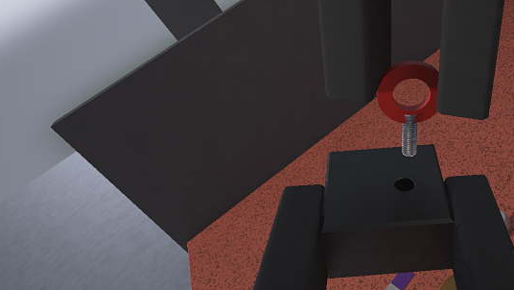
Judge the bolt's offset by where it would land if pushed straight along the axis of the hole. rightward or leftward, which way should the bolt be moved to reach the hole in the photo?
leftward
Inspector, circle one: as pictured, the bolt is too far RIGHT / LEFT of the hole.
Right
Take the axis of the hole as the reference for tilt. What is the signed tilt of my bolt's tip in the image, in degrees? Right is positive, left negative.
-3°
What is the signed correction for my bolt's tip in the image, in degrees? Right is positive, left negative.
3°
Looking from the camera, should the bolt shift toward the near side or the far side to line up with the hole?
Near side
